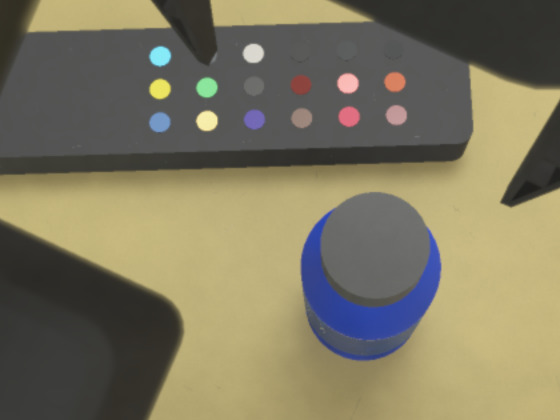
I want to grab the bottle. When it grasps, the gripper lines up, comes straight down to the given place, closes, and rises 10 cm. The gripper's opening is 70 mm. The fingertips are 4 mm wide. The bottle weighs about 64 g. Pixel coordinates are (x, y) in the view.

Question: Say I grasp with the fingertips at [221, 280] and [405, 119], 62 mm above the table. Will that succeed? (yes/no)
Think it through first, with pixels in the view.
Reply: Way in: clear.
Between the pads: nothing. They close 4 mm to the side of it.
Answer: no
